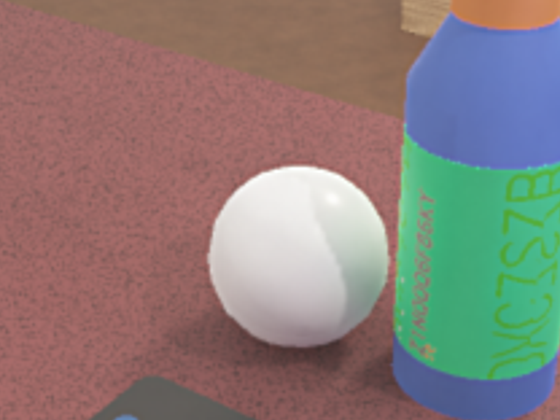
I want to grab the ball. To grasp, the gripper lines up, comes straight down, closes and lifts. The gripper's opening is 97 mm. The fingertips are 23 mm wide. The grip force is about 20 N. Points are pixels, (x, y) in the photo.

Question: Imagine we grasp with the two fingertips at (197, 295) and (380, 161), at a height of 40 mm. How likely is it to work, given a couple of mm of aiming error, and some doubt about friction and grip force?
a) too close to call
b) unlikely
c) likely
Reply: a
